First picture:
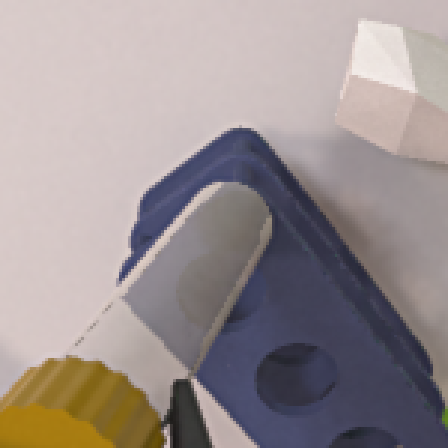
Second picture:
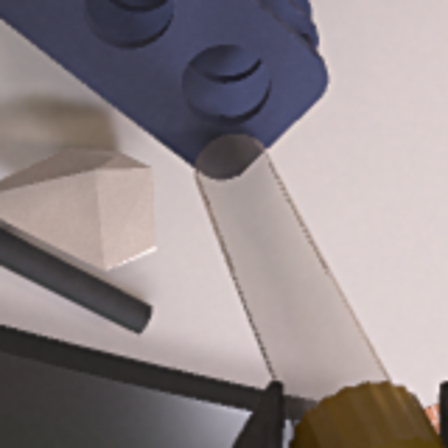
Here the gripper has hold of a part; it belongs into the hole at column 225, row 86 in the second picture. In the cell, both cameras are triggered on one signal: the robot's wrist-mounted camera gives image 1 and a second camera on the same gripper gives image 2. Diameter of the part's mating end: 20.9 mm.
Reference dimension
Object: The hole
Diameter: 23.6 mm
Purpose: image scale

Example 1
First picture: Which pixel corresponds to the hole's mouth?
(222, 293)
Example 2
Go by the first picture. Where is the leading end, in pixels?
(230, 221)
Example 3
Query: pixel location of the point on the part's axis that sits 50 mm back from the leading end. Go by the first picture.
(174, 303)
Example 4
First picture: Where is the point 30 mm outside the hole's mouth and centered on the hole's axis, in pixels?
(219, 350)
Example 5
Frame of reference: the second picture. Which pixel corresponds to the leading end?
(231, 166)
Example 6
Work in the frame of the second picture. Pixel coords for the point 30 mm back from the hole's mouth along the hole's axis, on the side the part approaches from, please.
(225, 140)
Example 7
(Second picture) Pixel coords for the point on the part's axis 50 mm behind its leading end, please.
(281, 276)
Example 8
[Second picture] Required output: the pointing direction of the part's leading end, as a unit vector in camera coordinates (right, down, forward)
[-0.37, -0.54, 0.75]
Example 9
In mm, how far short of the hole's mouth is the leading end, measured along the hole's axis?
4 mm
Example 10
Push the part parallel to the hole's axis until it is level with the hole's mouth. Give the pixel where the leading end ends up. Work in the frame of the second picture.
(231, 158)
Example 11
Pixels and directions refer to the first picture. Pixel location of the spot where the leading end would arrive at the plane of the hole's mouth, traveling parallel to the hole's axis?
(231, 214)
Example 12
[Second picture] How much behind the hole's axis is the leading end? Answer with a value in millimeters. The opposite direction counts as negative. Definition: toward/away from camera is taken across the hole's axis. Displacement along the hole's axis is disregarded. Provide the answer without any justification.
22
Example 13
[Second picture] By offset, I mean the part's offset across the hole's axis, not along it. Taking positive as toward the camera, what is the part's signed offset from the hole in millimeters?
-22 mm
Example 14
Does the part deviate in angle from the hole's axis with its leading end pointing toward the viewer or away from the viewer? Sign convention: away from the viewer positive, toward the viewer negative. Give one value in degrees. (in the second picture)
0
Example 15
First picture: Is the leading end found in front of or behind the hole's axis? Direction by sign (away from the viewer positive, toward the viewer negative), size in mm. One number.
-22
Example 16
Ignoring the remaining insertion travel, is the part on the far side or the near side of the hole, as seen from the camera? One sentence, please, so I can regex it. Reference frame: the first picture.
It is on the near side.
